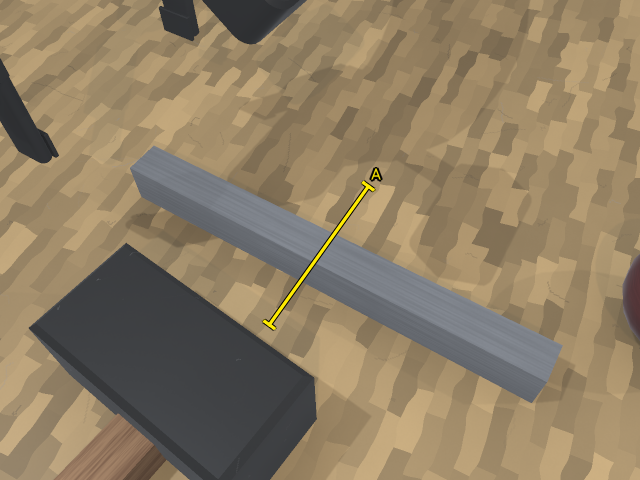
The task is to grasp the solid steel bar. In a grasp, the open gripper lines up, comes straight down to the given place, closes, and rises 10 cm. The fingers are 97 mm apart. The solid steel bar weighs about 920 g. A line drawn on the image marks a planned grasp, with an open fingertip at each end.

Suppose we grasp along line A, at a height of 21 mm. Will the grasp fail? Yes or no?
No

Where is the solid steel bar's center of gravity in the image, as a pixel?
(322, 260)
